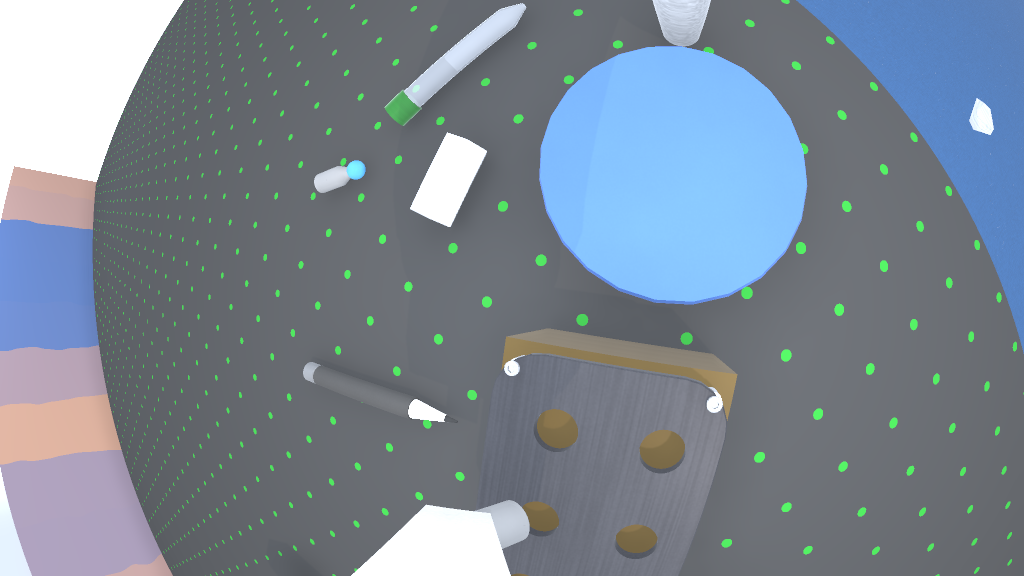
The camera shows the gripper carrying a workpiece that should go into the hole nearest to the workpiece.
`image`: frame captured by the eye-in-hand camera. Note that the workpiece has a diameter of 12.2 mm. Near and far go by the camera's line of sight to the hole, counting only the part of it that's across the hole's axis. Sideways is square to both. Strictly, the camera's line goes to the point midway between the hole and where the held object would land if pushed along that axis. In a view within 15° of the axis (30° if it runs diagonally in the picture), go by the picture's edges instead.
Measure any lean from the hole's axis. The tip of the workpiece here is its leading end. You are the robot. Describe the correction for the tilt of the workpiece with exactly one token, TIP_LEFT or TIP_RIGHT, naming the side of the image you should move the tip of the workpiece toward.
TIP_LEFT
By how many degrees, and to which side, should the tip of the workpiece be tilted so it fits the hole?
26° to the left
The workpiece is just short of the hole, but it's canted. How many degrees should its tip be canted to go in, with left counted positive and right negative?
+26°
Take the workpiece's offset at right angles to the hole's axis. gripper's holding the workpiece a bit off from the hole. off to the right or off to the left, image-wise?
to the left
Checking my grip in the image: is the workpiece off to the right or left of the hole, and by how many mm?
Left, 5.4 mm
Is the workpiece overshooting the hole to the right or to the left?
left
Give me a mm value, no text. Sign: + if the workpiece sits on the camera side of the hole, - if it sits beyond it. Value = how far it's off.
4.0
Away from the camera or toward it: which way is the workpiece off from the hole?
toward
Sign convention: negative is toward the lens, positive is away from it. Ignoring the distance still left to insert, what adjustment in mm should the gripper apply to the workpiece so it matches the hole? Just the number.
4.0
